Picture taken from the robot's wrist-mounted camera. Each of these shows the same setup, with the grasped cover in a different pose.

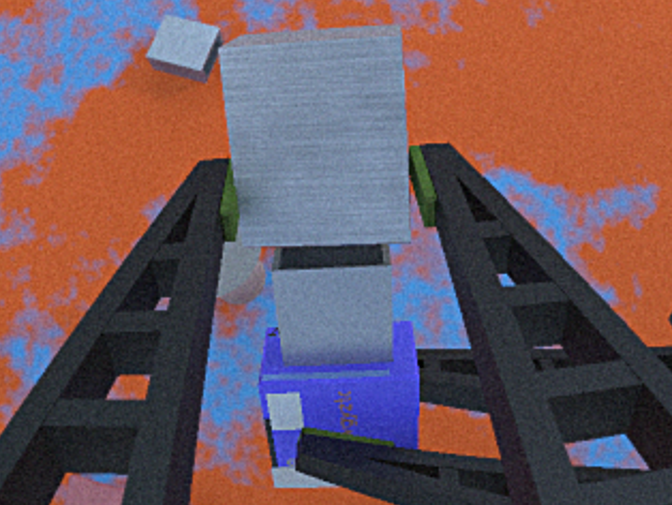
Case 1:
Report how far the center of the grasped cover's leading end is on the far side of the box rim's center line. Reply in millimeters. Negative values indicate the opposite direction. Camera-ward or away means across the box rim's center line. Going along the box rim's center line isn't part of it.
-0.2

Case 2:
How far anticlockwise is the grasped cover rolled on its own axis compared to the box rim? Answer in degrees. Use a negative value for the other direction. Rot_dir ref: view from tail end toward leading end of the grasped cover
-4.7

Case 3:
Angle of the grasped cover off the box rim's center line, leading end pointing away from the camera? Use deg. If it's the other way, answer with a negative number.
-6.5

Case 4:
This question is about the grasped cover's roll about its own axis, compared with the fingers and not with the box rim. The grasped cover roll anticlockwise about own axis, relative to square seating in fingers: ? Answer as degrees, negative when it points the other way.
-7.6

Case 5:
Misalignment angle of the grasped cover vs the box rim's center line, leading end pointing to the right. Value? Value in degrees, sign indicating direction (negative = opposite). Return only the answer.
+0.5

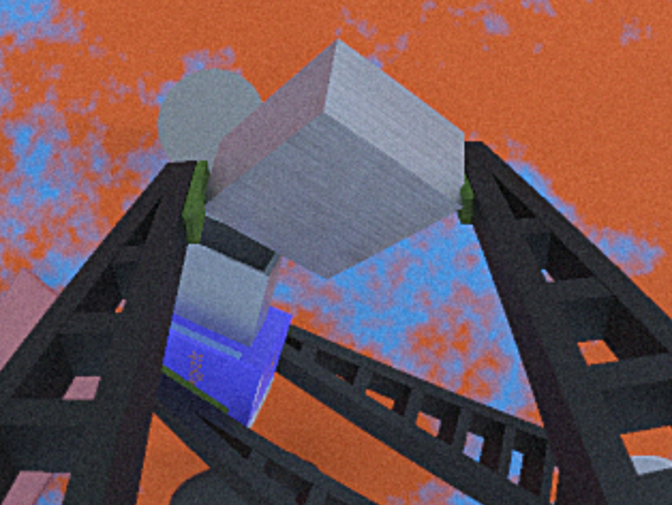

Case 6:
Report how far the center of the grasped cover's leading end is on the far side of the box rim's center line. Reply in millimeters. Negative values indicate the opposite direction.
+0.5

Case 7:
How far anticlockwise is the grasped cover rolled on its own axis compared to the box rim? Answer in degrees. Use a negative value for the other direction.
+17.2

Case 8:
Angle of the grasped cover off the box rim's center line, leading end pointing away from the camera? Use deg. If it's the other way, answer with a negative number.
+14.4

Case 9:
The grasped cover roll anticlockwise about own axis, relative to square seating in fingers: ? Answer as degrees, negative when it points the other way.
-14.3

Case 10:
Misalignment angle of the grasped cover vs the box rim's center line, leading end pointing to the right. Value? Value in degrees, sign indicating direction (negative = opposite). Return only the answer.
-26.9

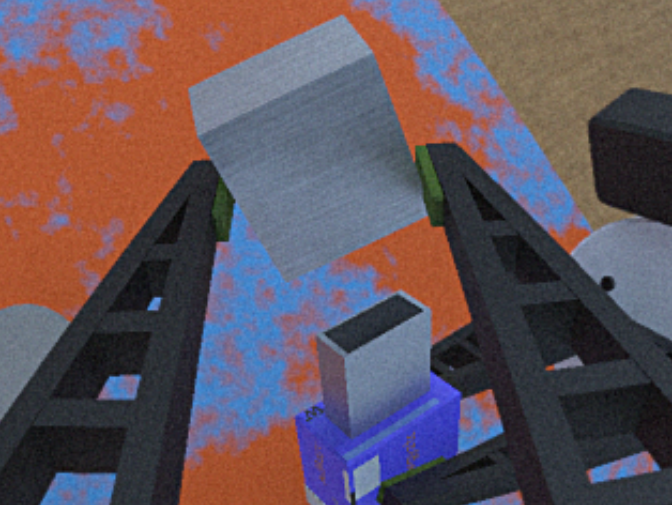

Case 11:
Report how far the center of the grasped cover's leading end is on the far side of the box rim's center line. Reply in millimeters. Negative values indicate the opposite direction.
+4.7

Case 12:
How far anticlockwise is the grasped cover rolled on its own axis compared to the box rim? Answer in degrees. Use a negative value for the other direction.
-23.4

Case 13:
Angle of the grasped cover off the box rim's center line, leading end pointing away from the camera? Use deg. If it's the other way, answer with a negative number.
+12.8

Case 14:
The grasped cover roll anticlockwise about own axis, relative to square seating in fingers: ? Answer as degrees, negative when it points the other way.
+13.0

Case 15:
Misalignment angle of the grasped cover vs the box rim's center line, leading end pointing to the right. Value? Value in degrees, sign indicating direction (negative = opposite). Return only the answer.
+15.6

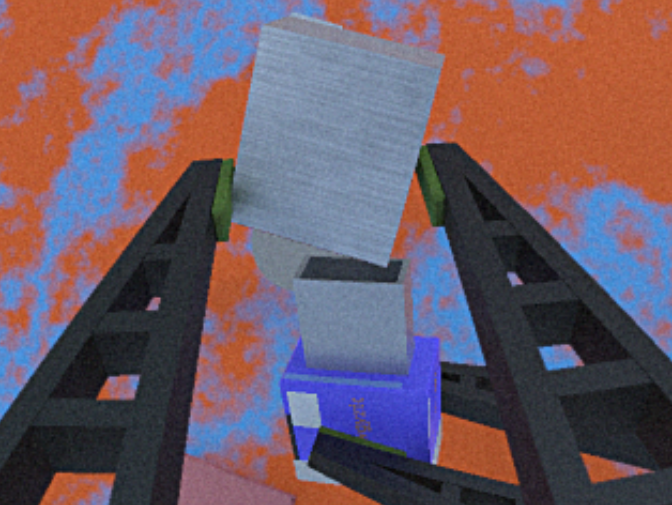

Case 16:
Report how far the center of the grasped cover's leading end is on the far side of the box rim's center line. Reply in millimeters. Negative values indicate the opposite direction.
-3.3

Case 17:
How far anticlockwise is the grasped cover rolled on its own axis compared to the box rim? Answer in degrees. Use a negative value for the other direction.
+2.2

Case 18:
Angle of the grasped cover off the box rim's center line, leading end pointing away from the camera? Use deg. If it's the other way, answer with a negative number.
-3.0

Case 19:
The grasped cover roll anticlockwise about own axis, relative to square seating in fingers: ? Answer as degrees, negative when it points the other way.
-13.6

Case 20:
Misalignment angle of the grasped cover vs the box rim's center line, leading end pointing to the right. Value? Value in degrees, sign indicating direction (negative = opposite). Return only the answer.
-18.5

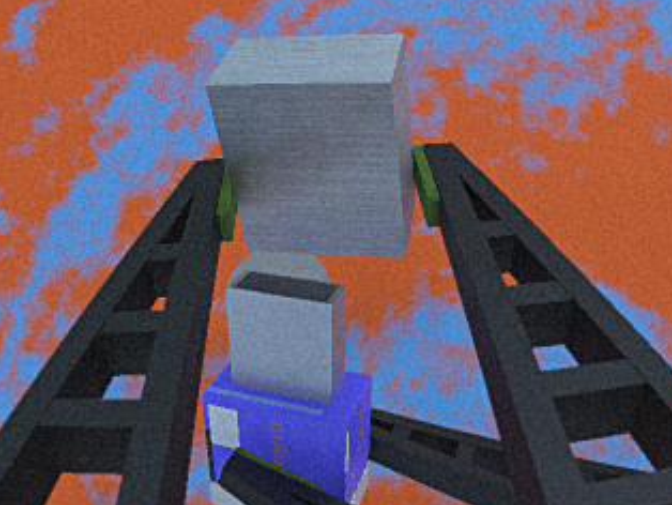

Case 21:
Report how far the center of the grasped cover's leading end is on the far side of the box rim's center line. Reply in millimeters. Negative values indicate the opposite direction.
-1.4

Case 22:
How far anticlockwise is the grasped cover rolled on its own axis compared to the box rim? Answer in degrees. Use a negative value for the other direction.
+5.2

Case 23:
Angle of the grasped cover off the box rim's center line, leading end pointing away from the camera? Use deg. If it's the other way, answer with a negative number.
+19.6

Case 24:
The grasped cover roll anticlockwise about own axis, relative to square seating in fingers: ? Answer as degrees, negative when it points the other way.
-14.3

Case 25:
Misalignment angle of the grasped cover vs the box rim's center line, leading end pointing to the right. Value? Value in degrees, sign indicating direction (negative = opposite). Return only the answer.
+8.2

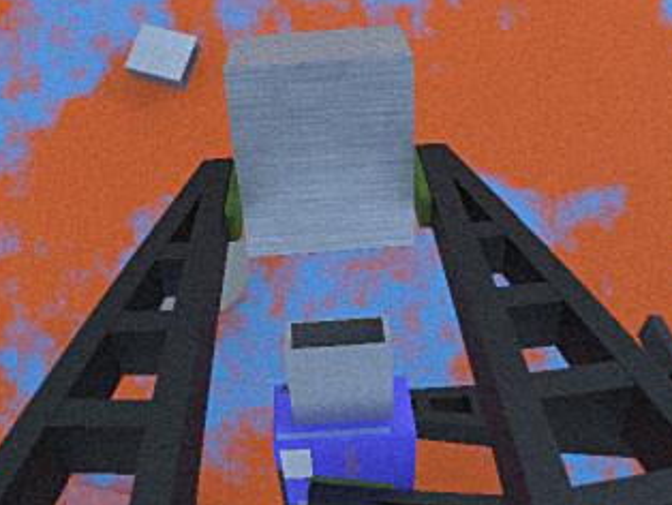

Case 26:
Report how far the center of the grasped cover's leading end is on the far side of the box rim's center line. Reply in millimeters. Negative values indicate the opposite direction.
0.0

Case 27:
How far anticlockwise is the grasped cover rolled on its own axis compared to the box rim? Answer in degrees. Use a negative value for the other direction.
0.0

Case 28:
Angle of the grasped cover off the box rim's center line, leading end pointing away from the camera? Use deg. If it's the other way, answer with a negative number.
0.0

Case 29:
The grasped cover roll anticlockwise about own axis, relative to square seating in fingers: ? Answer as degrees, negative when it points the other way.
0.0

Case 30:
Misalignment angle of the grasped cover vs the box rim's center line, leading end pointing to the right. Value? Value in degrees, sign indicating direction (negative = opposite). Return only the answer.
0.0

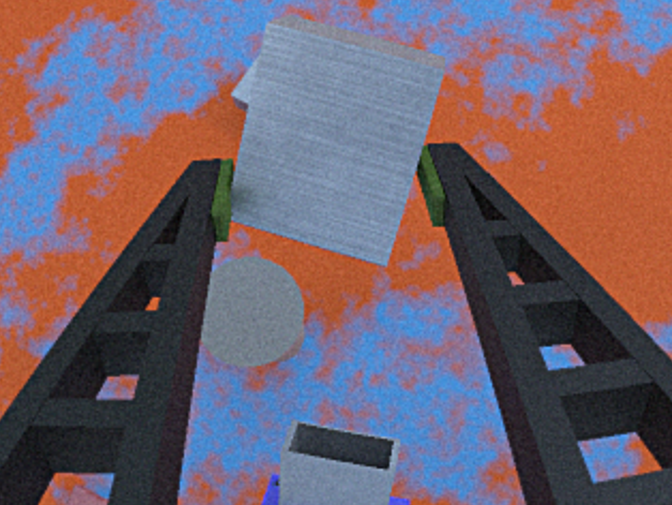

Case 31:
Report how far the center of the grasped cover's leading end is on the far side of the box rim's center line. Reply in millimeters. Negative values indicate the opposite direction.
+14.2

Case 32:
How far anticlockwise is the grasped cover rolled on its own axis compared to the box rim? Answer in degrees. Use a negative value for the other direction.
+0.5

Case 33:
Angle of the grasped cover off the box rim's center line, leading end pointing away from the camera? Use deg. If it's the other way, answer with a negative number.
-5.3

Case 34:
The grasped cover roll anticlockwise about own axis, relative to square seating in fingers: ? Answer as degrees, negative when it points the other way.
-11.7

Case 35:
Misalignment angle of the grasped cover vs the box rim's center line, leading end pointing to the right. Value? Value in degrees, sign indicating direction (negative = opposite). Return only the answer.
-9.2

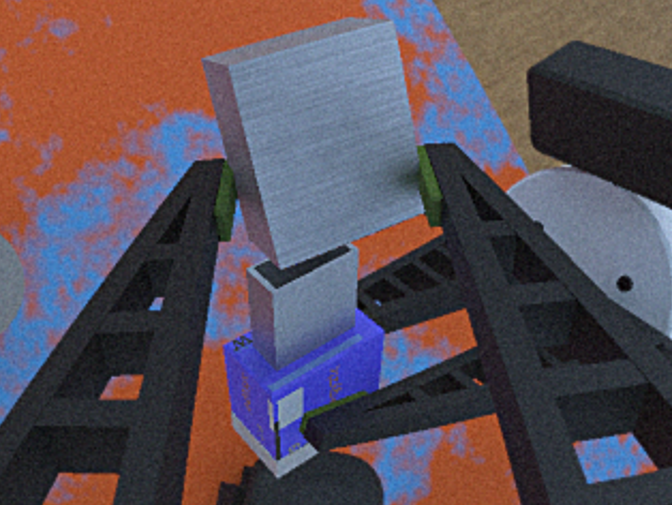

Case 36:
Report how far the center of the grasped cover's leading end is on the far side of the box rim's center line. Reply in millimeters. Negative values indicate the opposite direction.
-5.9

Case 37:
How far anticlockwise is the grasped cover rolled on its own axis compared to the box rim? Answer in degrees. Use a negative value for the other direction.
-12.4

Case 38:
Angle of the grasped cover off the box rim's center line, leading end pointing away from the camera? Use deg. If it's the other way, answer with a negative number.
-13.6

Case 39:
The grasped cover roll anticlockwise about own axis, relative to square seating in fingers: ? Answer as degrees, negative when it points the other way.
+23.7

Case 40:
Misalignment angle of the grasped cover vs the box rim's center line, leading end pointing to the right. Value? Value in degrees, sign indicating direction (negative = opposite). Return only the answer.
+12.3
